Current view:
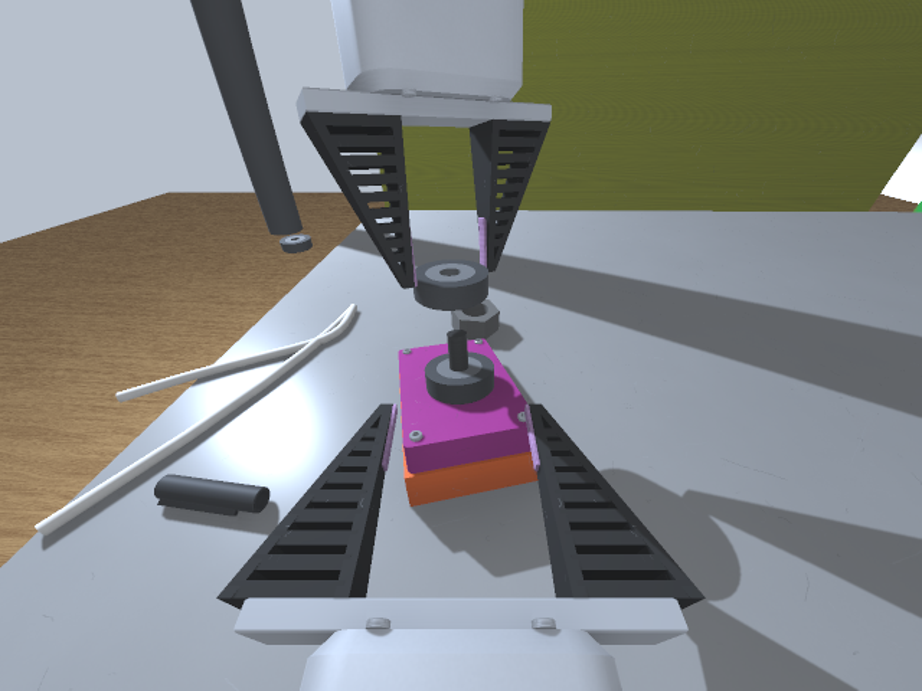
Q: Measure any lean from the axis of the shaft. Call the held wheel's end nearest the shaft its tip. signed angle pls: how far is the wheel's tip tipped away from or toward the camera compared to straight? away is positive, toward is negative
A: +8°
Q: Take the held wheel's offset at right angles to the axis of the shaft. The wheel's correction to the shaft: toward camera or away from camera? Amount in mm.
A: Toward camera, 5.4 mm.
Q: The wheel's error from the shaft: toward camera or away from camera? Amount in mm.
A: Away from camera, 5.4 mm.
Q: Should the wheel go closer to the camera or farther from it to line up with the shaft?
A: Closer
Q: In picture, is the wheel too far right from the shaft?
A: No
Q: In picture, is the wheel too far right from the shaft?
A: No
